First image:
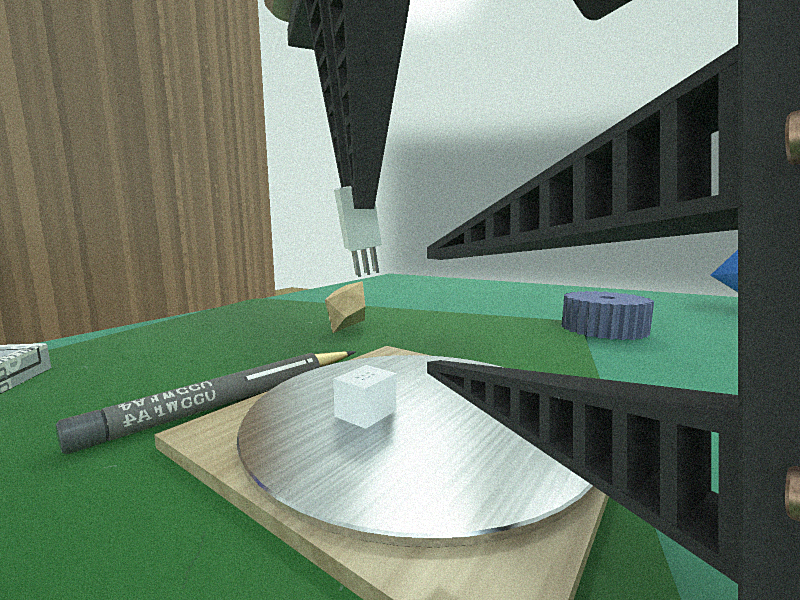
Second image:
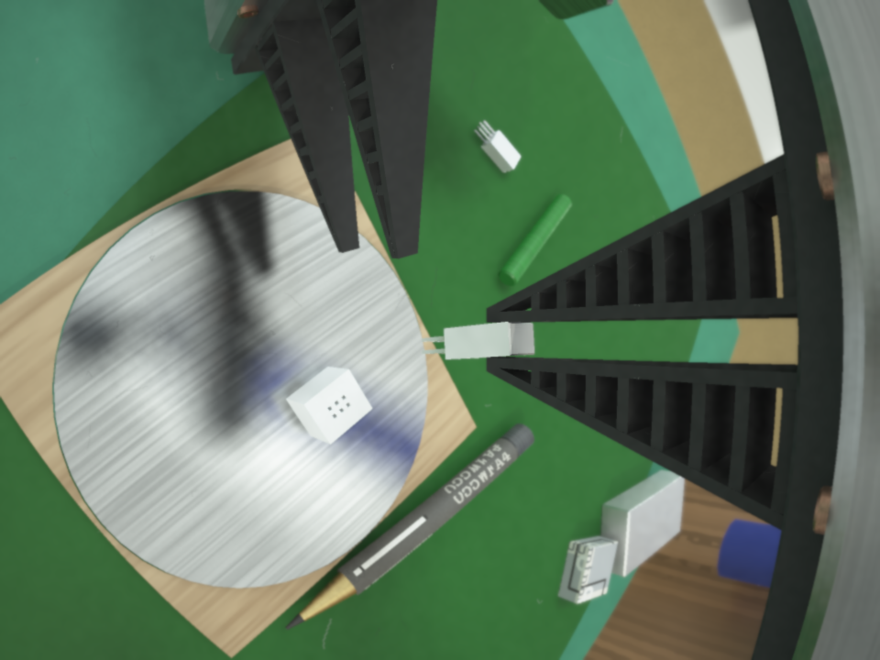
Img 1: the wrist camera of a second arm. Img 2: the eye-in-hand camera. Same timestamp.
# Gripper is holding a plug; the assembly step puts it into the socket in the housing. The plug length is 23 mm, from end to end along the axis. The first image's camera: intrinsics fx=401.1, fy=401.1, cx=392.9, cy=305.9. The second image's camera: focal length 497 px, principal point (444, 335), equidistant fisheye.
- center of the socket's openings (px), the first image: (365, 375)
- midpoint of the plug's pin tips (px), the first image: (367, 273)
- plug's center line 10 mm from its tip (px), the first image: (361, 237)
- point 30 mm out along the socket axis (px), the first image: (364, 286)
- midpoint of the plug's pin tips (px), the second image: (431, 346)
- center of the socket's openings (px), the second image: (339, 406)
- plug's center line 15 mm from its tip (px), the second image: (488, 341)
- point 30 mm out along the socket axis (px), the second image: (401, 422)
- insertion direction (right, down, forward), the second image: [-0.63, 0.00, 0.78]
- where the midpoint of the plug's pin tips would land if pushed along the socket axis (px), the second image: (351, 343)
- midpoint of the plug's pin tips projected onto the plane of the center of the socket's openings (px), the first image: (369, 397)
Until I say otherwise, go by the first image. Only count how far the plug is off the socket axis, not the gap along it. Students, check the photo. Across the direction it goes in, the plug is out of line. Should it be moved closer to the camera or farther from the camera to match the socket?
Farther
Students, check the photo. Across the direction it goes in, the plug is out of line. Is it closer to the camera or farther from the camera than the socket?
Closer
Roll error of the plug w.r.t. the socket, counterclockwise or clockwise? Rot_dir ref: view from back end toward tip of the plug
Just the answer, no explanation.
clockwise
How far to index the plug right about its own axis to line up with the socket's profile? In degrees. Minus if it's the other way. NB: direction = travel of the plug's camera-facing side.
33
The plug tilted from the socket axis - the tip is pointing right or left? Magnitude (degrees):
8° right
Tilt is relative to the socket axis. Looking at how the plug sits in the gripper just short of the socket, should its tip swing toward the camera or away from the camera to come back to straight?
Its tip should swing 7° toward the camera.
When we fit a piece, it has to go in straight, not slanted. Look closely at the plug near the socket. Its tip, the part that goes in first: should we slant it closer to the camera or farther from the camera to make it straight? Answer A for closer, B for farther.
A
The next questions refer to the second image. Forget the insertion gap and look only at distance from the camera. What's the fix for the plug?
Move it toward the camera.
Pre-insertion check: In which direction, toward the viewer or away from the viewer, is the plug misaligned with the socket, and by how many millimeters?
Away from the viewer, 0.9 mm
